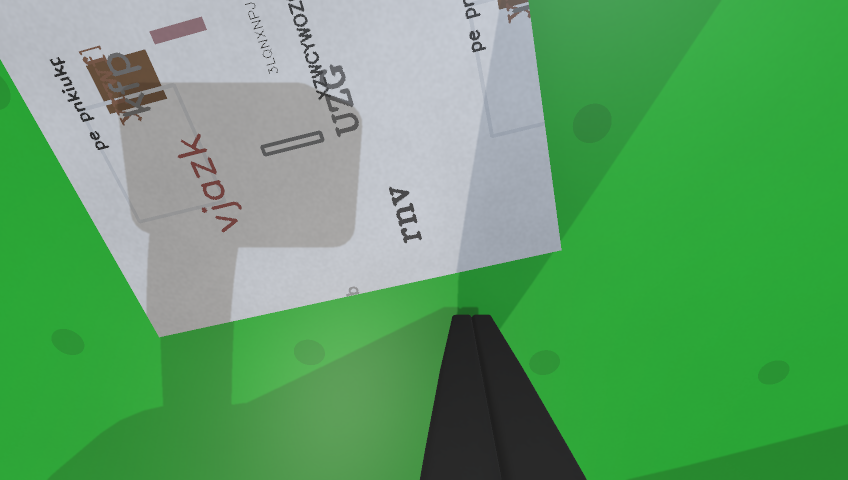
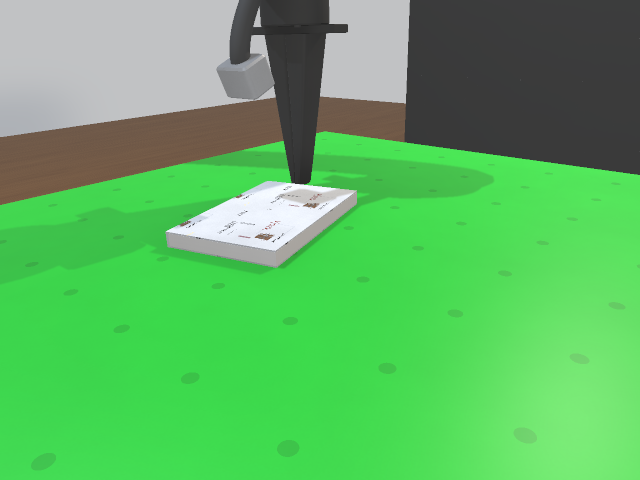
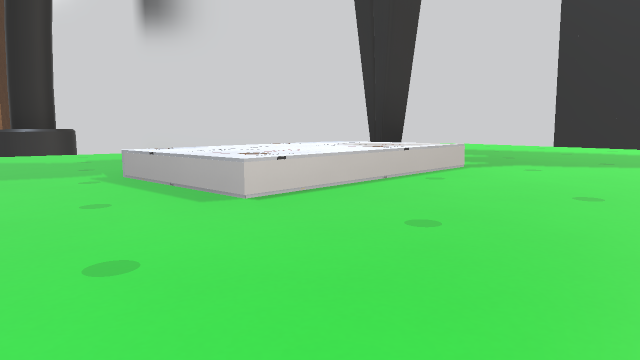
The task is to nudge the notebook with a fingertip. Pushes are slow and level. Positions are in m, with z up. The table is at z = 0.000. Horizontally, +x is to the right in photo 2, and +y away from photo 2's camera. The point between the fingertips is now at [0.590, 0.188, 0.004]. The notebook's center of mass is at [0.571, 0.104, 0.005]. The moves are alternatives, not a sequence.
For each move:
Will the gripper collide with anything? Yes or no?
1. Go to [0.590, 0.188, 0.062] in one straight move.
No
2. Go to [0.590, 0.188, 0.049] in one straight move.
No
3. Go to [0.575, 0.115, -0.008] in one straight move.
Yes
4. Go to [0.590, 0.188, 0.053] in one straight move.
No
